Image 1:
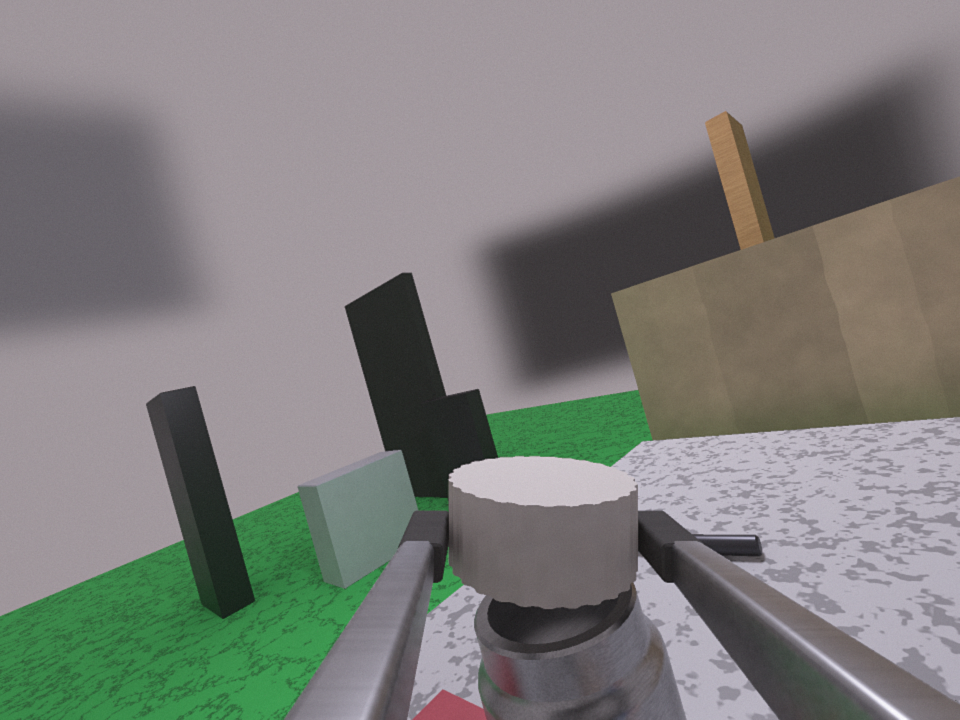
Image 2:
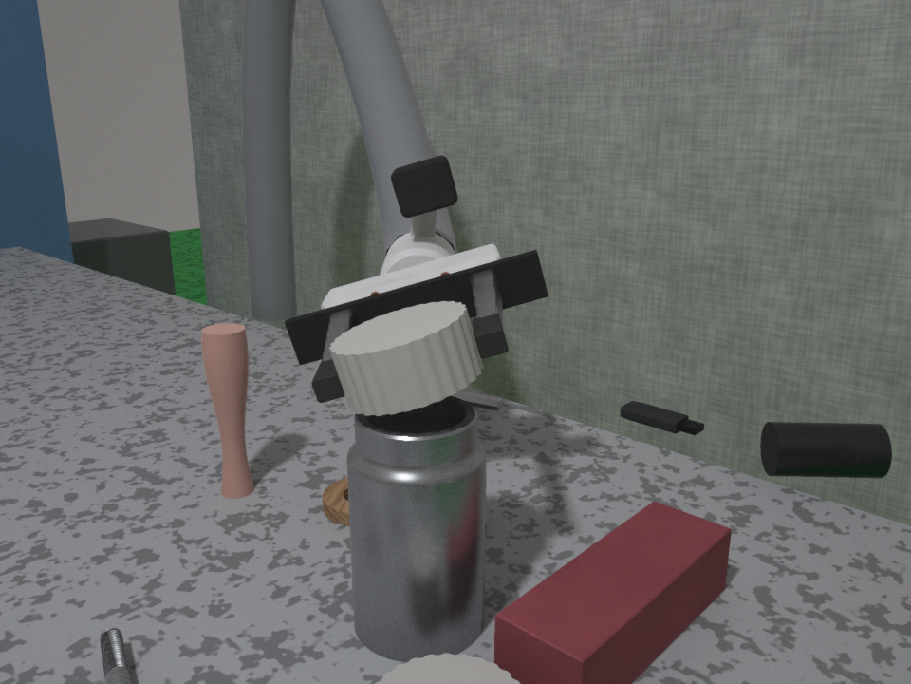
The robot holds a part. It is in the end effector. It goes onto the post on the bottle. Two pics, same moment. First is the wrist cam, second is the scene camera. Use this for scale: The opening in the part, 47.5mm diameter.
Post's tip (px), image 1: [551, 597]
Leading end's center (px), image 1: [540, 557]
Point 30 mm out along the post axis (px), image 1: [522, 494]
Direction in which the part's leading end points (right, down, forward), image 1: [0.00, 1.00, 0.00]
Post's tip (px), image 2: [416, 412]
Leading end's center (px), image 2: [415, 384]
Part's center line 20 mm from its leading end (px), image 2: [400, 334]
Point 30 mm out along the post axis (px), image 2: [415, 336]
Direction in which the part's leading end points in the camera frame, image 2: [0.27, 0.92, 0.28]
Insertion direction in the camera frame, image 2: [0.00, 0.96, 0.29]
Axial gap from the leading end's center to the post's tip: 11.5 mm
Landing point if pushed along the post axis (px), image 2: [416, 413]
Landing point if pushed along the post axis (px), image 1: [551, 597]

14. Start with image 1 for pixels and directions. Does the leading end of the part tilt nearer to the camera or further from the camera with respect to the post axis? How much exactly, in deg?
0°

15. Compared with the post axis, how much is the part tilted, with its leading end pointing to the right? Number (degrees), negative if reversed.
-16
